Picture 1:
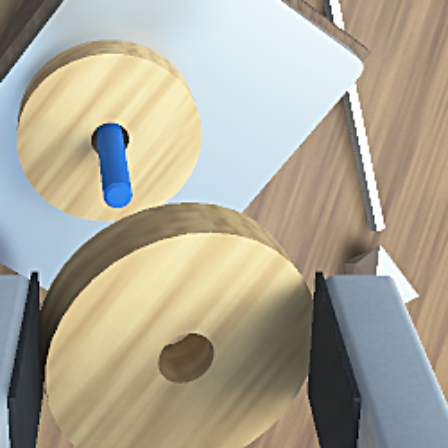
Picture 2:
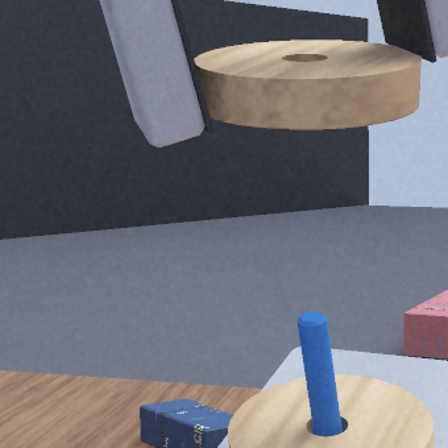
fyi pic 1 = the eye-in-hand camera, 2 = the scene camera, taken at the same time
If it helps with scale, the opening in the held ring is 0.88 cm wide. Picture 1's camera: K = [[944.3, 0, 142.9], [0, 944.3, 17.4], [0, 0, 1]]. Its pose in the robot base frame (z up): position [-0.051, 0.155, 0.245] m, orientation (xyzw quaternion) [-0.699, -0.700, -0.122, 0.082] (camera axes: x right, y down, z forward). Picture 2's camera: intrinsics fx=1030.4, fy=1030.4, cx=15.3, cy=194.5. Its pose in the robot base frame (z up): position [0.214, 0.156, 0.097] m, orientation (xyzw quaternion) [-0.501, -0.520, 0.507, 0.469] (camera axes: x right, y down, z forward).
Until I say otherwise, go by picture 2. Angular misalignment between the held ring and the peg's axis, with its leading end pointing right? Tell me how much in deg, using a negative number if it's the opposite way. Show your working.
Leading end at (303,104)
10 mm back along its center line: (304,54)
If it were straight, that would be at (296,55)
The difference has a component of 7.9 px right
At about 5.33 px/mm, that's 7.9 / 5.33 = 1.5 mm
Its rear end leans asin(1.5 / 10) = 9° that way, so its leading end points left
So: -9
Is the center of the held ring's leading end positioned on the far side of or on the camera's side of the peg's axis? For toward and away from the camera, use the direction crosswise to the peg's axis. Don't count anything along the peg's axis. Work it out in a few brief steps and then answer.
Picture 2: leading end at (303,104), peg at (311,316)
Picture 1: leading end at (169,321), peg at (118,197)
Let g be the gap along the axis, d the offset away from picture 2's camera, and s the offset to the right in picture 2
s ≈ 4.3 mm
In picture 2 it looks 41.7 mm out along the axis: 0.89 g + 0.45 d = 41.7
In picture 1 it looks 20.5 mm out along the axis: 0.5 g - 0.81 d + 0.31 s = 20.5
Solving: g = 44.8 mm, d = 4.0 mm
So: Far side
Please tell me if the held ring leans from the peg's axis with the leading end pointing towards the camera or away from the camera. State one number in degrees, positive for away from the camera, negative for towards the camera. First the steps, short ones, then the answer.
If it were straight, the held ring would be seen about 75° from end-on
It's seen about 77° from end-on
Its rear end leans 77 - 75 = 2° away from the camera, so its leading end points towards the camera
So: -2
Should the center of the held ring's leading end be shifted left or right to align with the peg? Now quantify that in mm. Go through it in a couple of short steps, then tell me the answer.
Leading end at (303,104), peg at (311,316)
Gap along the axis ≈ 44.7 mm
Pushed straight on, it lands at (331,306)
Its miss has a component of 21.2 px right
Scale that way ≈ 4.94 px/mm
Offset = 21.2 / 4.94 = 4.3 mm
So: Left, 4.3 mm
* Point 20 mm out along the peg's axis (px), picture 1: (125,251)
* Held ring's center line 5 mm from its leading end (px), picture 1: (178,340)
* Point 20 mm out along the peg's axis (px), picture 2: (298,228)
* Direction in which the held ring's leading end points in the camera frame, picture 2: [0.06, 0.95, 0.29]
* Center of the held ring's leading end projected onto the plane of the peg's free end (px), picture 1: (142,184)
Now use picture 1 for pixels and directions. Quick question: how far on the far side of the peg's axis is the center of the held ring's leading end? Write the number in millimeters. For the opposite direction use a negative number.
-1.9
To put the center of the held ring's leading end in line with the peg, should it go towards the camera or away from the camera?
Away
